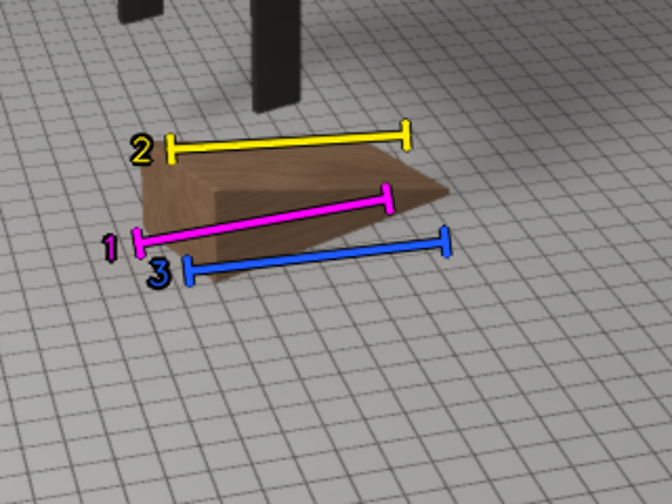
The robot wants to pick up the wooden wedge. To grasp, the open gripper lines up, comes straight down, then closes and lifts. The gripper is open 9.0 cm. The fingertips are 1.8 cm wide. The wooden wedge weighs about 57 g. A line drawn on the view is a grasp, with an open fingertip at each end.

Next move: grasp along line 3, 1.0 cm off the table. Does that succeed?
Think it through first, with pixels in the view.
Open fingertips: (188, 271) and (445, 241)
Way in: clear.
The fingers overlap it by 2.5 cm from their tips.
They only catch its edge, so the first finger pushes it aside.
Answer: No
